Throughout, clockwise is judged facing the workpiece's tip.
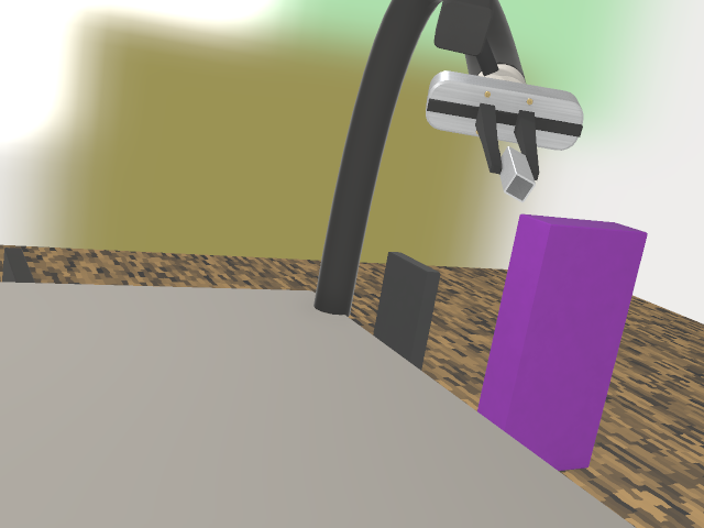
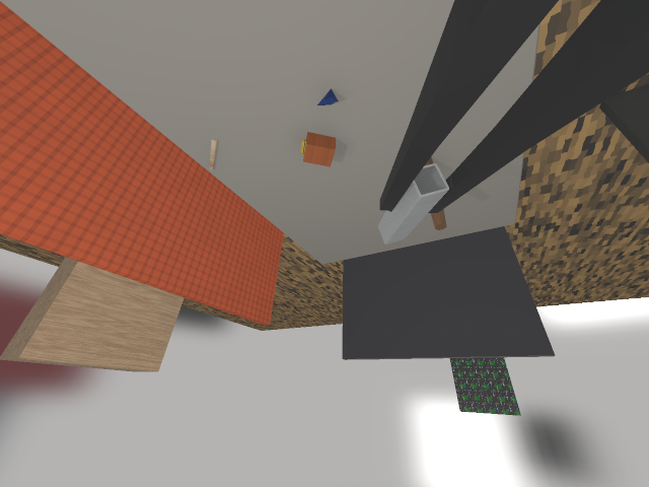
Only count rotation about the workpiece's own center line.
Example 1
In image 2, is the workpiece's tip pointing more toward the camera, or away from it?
Away
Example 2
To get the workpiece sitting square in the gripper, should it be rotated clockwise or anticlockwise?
Anticlockwise
